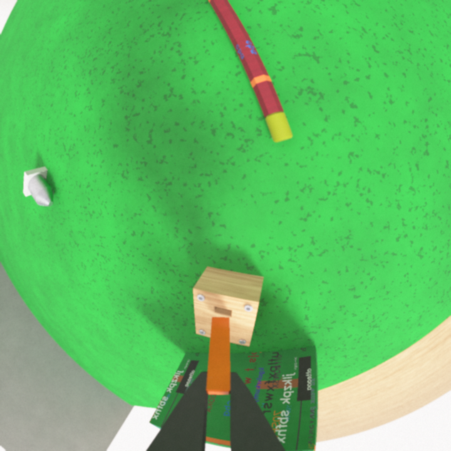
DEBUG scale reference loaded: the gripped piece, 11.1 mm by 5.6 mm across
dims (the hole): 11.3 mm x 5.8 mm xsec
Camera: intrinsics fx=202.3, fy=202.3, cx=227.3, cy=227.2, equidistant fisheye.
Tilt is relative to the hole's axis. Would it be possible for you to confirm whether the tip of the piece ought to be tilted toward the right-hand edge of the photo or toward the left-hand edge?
It ought to be tilted toward the right-hand edge.
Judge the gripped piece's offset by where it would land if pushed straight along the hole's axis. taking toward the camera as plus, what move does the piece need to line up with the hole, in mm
+3 mm
